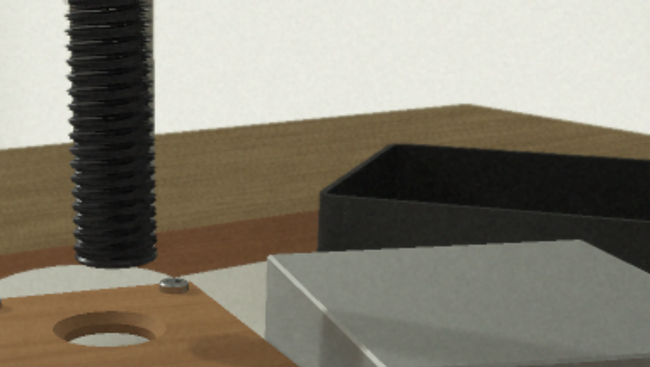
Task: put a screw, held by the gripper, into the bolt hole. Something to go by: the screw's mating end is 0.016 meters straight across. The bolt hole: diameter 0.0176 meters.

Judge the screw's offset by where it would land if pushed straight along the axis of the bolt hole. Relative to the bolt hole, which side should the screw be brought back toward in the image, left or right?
Left
